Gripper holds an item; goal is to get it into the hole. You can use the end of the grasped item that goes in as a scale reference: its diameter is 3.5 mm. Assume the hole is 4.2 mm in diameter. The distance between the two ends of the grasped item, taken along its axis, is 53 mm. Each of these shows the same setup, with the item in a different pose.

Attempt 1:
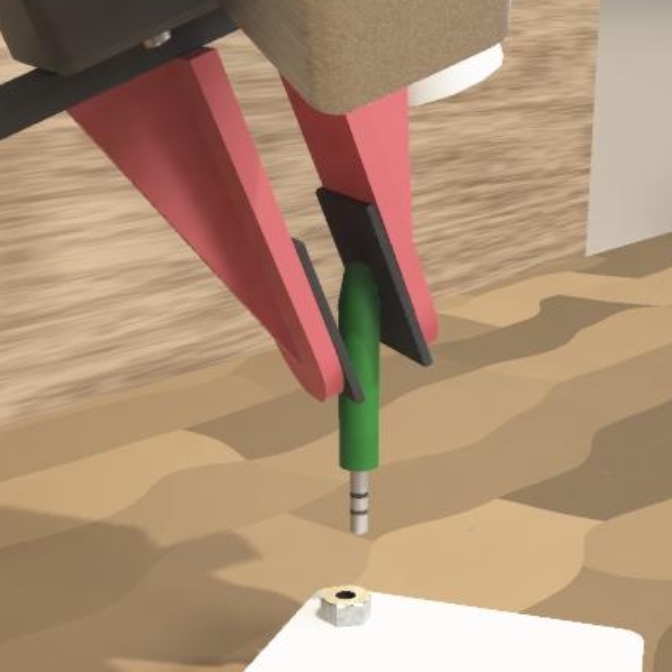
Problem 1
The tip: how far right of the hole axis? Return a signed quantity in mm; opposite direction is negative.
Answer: 2.7
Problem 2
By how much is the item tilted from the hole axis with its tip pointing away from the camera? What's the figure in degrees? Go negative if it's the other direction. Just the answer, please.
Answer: 0
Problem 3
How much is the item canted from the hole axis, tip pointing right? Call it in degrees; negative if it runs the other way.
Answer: 0
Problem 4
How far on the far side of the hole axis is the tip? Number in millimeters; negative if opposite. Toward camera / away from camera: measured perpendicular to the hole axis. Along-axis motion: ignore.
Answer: 1.2
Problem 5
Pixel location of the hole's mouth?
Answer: [345, 595]
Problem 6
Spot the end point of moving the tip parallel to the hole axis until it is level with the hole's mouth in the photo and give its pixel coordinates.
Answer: [359, 592]
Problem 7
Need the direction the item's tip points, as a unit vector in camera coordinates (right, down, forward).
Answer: [0.01, 0.94, 0.34]
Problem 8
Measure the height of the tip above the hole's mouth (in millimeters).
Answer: 13.0 mm

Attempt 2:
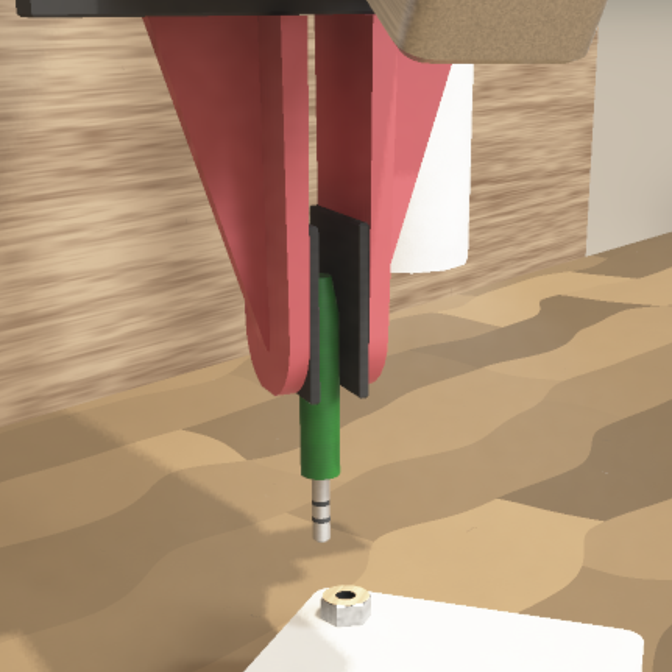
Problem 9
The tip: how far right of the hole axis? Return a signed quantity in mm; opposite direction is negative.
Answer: -4.7
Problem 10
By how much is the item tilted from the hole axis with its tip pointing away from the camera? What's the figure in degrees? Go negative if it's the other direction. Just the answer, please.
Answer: 0
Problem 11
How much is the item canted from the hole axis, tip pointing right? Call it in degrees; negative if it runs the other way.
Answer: 0
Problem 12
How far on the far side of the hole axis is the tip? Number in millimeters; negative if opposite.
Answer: 2.4
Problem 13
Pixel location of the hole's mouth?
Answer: [345, 595]
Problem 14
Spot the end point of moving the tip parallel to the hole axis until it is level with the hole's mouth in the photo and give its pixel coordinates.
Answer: [322, 590]
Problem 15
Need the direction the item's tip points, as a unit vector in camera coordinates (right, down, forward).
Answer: [0.01, 0.94, 0.33]
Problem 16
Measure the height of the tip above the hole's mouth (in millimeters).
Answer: 10.9 mm

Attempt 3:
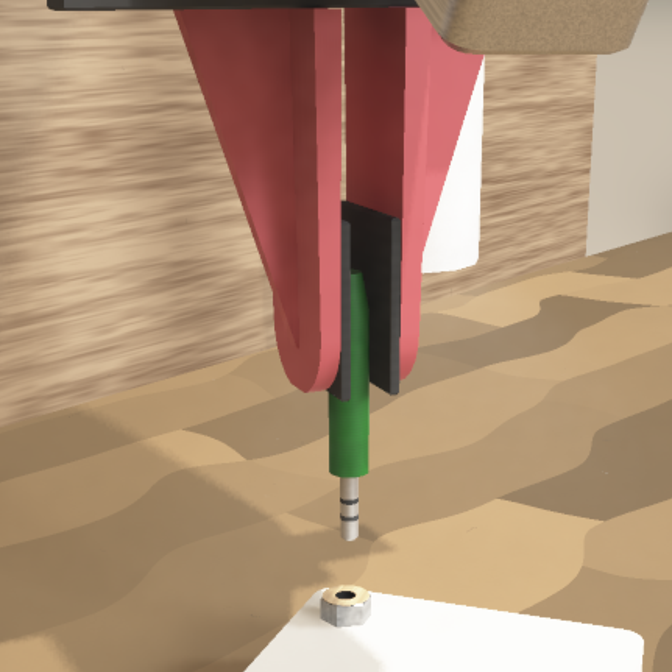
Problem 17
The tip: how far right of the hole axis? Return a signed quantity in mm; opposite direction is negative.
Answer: 0.8
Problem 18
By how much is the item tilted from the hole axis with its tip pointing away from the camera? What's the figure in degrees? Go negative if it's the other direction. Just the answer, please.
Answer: 0
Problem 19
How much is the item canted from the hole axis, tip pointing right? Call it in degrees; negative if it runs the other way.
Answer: 0
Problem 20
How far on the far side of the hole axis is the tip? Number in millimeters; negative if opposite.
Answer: 0.7
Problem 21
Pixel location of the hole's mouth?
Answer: [345, 595]
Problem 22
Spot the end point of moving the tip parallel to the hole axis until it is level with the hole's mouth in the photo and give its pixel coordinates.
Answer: [349, 593]
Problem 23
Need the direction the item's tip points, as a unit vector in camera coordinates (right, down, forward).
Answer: [0.01, 0.94, 0.34]
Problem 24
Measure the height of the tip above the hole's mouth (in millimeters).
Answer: 11.9 mm

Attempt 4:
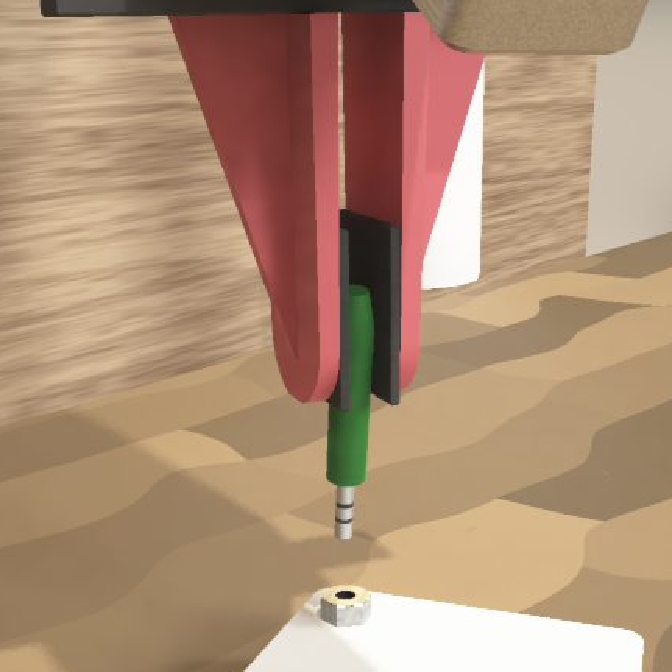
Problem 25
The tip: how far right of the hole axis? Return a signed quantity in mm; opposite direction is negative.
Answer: -0.5
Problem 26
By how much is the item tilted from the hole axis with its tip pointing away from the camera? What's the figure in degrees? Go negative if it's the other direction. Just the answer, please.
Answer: 11
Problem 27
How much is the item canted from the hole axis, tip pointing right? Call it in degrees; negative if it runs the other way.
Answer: -3
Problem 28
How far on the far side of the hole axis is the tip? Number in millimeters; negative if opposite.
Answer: 3.0
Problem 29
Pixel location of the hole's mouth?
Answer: [345, 595]
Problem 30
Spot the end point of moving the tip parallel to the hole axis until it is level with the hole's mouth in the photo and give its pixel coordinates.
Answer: [343, 589]
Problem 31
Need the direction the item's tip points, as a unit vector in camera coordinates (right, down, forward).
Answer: [-0.04, 0.86, 0.52]
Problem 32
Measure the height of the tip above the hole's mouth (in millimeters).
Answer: 11.3 mm
